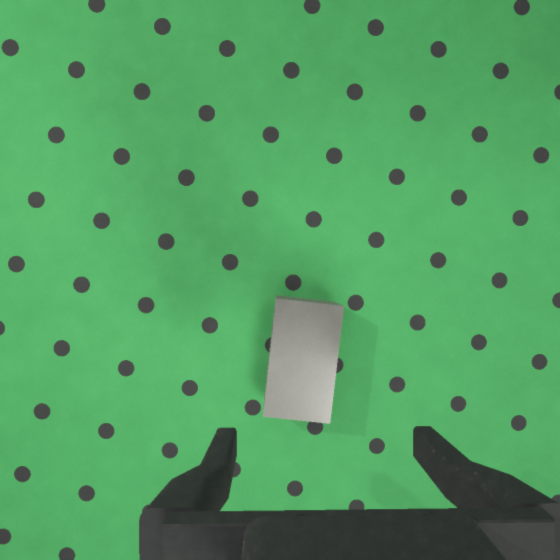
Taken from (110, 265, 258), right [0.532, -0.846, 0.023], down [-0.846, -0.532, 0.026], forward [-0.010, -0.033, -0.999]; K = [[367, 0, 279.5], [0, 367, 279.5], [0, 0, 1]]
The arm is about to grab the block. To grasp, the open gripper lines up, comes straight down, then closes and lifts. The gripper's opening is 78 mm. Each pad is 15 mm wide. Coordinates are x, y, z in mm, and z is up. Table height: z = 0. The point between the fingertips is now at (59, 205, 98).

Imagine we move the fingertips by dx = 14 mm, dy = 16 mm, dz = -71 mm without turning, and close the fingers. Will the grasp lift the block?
Yes.
